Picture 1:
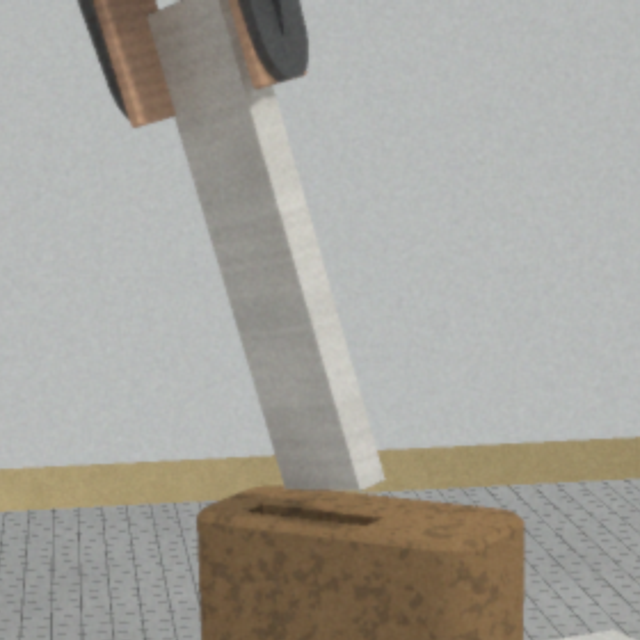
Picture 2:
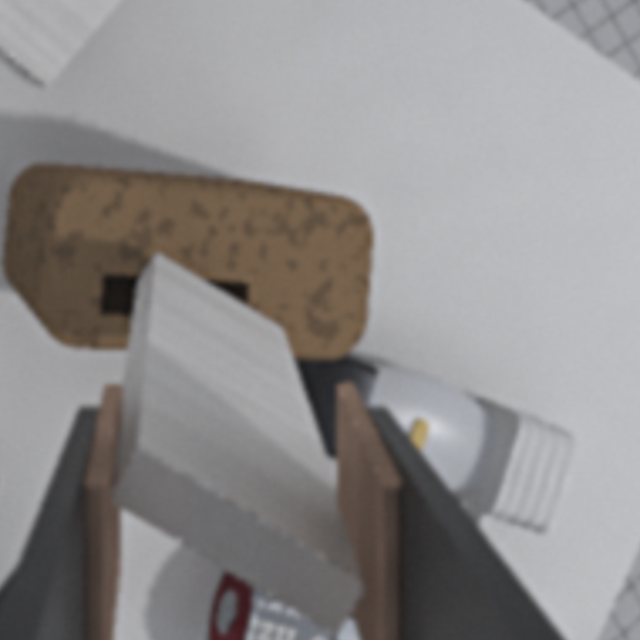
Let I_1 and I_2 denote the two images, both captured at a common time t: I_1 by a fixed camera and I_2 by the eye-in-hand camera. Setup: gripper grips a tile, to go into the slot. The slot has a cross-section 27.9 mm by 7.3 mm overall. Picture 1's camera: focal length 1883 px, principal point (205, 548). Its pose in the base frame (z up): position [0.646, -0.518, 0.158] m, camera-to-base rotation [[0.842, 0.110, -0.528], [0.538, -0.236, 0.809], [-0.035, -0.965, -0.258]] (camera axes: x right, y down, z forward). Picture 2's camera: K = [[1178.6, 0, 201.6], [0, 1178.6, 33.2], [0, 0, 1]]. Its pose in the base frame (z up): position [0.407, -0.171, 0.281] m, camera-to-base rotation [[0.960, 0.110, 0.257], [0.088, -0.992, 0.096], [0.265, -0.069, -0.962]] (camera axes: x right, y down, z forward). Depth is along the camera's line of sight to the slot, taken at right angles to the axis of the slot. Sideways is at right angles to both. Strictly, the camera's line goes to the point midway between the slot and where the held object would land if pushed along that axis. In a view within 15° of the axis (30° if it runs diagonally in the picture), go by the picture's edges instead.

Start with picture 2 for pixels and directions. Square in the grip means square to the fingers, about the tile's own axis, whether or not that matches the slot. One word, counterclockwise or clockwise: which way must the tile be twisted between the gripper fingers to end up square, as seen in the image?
counterclockwise

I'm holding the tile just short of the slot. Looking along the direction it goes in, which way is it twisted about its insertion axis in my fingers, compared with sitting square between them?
Clockwise

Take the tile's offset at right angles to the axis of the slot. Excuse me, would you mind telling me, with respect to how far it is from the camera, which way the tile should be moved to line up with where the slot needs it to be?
Nearer the camera

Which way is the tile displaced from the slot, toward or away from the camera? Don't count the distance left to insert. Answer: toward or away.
away

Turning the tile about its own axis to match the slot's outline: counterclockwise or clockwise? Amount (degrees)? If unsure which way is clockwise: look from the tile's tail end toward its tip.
Counterclockwise, 25 deg

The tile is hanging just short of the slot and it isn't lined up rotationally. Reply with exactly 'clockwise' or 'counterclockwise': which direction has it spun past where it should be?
clockwise

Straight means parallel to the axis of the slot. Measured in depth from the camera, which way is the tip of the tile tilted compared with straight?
Away from the camera

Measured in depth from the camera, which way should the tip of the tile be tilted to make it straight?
Toward the camera
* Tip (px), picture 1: (334, 485)
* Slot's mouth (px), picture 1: (313, 514)
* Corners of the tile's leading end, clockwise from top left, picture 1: (285, 489), (309, 479), (385, 480), (360, 491)
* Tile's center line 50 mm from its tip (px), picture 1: (262, 241)
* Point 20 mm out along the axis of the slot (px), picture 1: (310, 416)
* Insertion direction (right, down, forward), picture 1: [0.04, 0.97, 0.26]
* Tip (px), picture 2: (210, 304)
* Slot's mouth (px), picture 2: (175, 298)
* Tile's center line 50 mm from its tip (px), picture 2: (220, 391)
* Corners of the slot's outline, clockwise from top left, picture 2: (103, 274), (249, 282), (245, 321), (99, 314)
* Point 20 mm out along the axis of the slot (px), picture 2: (204, 315)
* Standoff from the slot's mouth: 6 mm
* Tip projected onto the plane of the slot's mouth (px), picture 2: (201, 299)
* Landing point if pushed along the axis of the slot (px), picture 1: (334, 516)

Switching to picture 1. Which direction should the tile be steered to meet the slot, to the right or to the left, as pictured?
It should be steered to the left.

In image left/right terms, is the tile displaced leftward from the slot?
No
